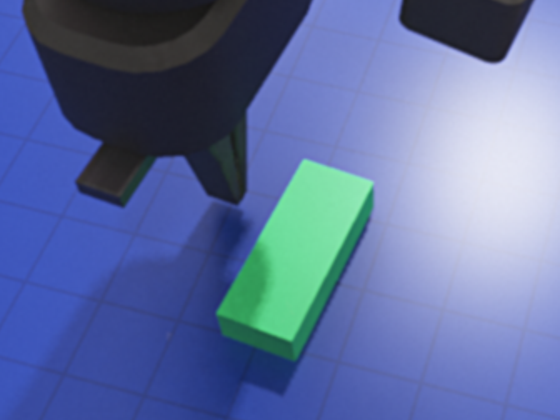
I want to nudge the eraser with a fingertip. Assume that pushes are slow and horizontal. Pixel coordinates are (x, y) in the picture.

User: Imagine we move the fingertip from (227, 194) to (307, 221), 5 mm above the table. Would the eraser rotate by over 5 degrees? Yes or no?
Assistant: Yes
